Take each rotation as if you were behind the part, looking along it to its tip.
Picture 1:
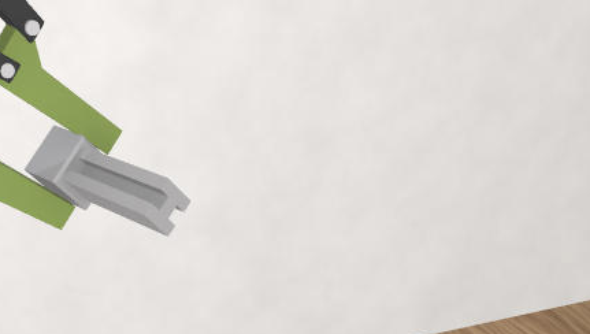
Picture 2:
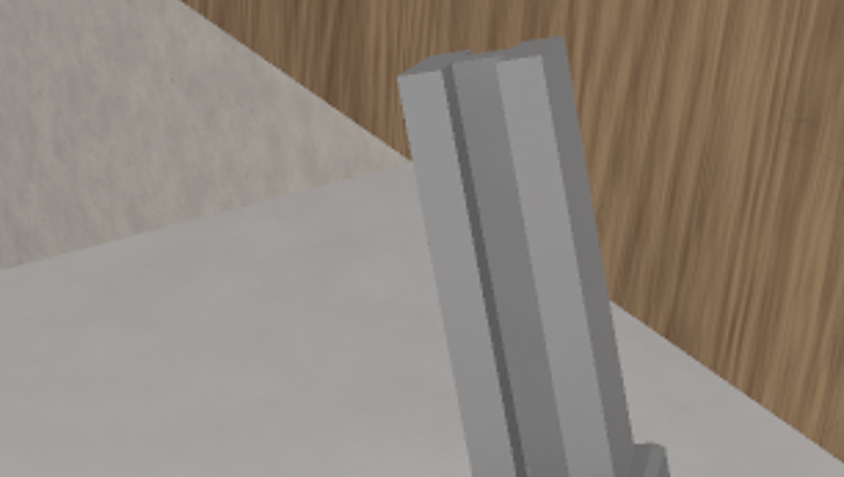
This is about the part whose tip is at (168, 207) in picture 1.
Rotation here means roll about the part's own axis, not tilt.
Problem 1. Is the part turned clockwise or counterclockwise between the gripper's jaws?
counterclockwise
